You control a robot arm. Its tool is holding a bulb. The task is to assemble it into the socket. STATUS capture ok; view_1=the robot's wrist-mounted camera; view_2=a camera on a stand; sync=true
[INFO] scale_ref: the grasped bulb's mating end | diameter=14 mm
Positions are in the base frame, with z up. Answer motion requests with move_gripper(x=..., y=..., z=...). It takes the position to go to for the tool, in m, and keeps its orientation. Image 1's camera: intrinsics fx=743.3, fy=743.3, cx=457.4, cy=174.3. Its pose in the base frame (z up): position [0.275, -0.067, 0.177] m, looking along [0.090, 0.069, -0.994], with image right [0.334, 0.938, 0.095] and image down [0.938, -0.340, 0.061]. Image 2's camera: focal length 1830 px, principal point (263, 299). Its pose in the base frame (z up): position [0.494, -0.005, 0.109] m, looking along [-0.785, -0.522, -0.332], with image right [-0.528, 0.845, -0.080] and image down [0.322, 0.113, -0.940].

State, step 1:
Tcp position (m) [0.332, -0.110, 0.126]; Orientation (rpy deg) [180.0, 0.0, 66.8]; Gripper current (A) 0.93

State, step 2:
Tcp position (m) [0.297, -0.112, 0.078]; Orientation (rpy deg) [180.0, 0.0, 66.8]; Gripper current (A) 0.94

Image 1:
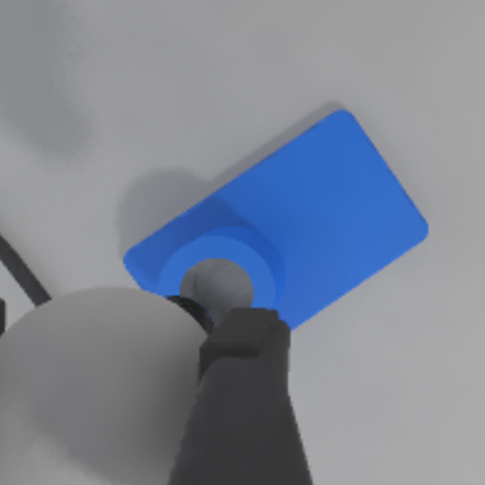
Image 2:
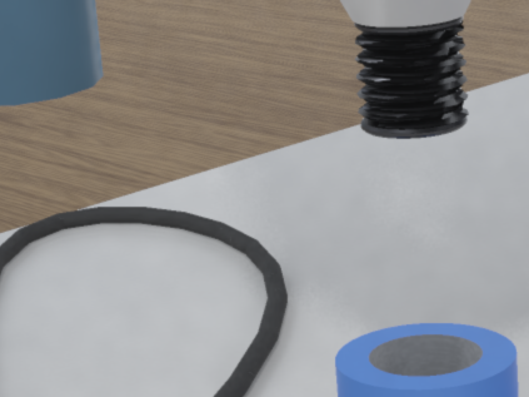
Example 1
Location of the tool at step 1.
[0.332, -0.110, 0.126]
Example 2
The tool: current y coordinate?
-0.112 m
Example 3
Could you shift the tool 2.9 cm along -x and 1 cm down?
move_gripper(x=0.268, y=-0.112, z=0.068)
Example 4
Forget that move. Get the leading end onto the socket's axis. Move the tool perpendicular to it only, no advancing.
move_gripper(x=0.297, y=-0.112, z=0.078)
